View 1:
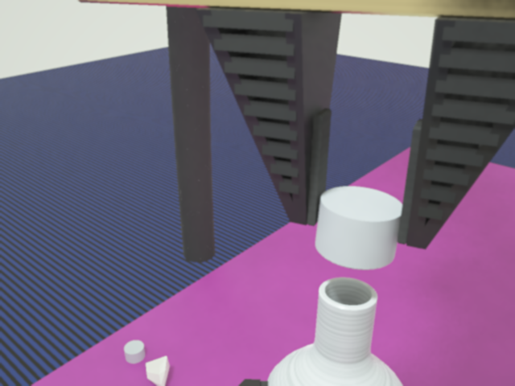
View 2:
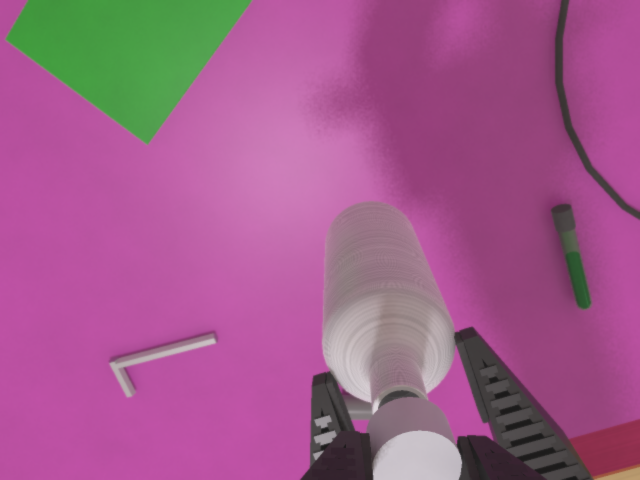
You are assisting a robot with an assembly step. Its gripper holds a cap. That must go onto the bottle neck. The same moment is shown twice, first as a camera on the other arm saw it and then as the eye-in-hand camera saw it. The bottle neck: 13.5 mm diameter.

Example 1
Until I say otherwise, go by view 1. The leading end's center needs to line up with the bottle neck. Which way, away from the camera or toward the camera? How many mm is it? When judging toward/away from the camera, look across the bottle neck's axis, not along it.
Toward, 2 mm
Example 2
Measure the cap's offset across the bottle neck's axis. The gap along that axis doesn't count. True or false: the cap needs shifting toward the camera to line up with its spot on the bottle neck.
True
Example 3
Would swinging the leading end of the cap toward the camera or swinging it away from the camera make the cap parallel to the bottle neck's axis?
Toward
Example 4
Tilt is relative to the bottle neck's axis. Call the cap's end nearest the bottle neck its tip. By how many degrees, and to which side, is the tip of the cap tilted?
2° to the left
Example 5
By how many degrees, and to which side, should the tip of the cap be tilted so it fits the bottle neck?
2° to the right
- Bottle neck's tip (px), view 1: [348, 292]
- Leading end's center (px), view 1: [354, 249]
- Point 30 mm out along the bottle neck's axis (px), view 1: [361, 171]
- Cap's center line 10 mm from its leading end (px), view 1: [360, 210]
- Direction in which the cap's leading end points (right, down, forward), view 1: [-0.06, 0.91, 0.40]
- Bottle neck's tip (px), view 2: [401, 410]
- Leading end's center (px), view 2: [407, 432]
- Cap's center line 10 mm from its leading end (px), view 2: [415, 462]
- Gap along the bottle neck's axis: 11 mm
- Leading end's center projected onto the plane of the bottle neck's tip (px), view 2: [402, 404]
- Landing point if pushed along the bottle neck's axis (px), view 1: [350, 288]
